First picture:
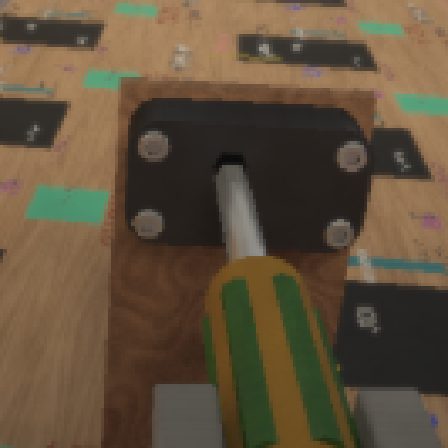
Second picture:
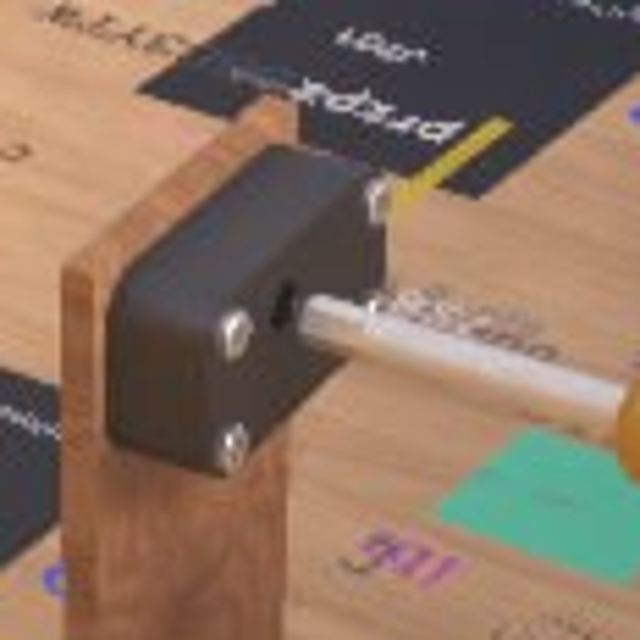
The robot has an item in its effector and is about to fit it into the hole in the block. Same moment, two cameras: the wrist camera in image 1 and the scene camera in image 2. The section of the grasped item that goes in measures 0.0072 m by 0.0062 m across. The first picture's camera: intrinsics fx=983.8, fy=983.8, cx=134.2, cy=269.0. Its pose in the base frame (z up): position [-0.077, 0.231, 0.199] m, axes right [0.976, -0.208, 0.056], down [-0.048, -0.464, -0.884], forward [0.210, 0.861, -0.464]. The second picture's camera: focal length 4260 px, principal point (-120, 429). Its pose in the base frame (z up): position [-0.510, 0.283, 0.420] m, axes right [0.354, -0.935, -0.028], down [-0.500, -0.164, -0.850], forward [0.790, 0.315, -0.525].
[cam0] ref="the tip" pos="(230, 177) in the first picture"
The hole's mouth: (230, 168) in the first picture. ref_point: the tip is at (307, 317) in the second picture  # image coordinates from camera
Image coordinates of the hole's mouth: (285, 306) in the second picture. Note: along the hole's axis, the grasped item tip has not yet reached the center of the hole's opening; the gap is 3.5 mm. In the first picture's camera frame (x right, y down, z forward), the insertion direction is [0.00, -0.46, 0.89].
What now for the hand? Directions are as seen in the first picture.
Move the item 0.6 mm closer to the camera. Then push it straight in.
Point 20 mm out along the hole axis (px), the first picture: (238, 206)
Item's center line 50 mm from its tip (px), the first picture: (255, 294)
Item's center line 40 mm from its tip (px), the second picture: (569, 397)
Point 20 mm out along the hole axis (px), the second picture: (413, 343)
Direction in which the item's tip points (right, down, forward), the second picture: [-0.84, -0.28, 0.47]
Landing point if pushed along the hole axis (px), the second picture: (284, 311)
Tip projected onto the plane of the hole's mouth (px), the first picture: (229, 171)
